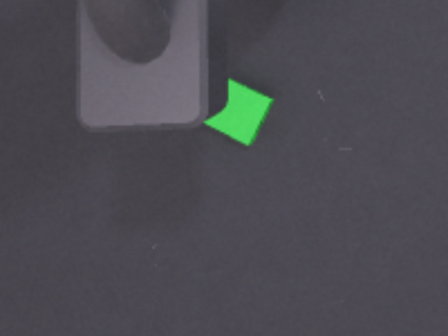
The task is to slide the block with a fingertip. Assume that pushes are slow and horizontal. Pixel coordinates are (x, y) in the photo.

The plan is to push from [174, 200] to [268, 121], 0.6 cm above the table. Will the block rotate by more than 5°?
Yes
